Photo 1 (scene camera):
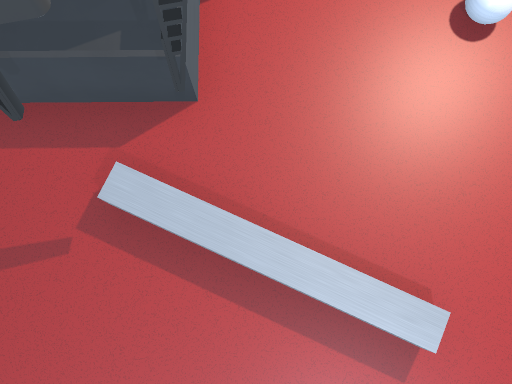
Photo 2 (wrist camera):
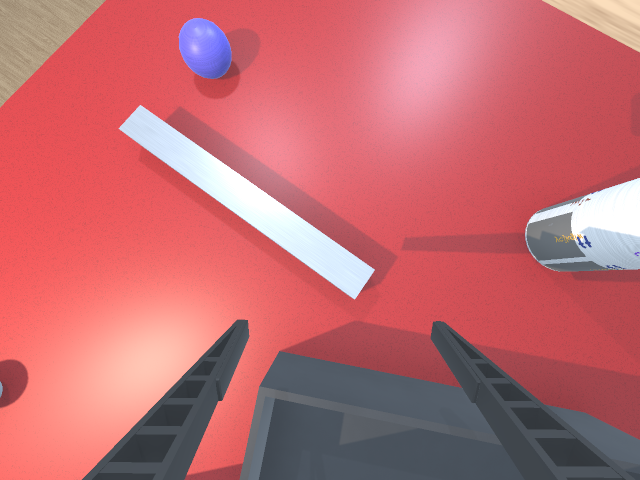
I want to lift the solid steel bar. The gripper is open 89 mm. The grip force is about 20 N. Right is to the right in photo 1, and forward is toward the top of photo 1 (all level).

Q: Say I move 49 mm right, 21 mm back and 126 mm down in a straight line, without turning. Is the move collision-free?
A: No
